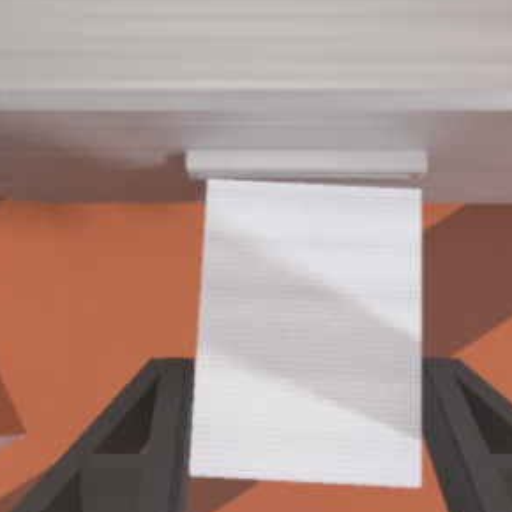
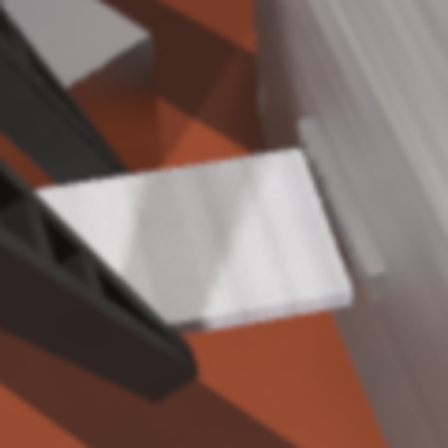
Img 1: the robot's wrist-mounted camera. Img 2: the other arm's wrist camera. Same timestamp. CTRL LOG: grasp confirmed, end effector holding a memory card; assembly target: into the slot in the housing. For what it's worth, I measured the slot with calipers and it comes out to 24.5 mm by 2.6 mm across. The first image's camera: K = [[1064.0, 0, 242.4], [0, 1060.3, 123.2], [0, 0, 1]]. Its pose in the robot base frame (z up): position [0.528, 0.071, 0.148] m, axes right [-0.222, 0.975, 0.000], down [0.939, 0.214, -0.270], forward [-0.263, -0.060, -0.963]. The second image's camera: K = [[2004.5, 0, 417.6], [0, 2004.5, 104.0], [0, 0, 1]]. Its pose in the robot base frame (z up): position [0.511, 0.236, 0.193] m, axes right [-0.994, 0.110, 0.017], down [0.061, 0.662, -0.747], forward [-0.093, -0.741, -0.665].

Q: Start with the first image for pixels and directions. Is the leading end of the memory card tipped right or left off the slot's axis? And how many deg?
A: 3 degrees right

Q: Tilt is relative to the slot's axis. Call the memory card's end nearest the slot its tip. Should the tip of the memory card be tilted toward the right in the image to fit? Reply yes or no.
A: no

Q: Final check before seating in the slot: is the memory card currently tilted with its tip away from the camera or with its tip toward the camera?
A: It is tilted with its tip 2° away from the camera.

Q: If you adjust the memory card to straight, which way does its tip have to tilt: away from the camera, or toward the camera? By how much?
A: Toward the camera, 2 degrees

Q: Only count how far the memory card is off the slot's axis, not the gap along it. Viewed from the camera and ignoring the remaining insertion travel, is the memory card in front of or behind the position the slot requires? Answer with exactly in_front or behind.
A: behind

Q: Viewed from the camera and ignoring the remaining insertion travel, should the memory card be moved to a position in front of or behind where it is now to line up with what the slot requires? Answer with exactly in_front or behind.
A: in_front
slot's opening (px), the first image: (305, 176)
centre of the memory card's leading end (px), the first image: (313, 185)
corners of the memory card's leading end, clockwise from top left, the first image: (207, 177), (421, 188), (418, 192), (208, 182)
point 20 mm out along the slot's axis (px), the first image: (308, 357)
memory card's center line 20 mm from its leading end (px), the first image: (308, 364)
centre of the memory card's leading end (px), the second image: (326, 223)
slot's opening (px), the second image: (330, 209)
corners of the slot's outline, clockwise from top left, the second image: (299, 132), (363, 275), (363, 291), (300, 148)
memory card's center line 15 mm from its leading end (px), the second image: (198, 245)
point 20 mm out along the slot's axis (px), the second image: (160, 248)
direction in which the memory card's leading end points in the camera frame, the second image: [0.96, -0.15, 0.24]
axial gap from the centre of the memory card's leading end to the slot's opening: 0.8 mm
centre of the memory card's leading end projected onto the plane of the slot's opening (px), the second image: (333, 222)
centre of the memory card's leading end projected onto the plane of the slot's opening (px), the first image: (313, 178)
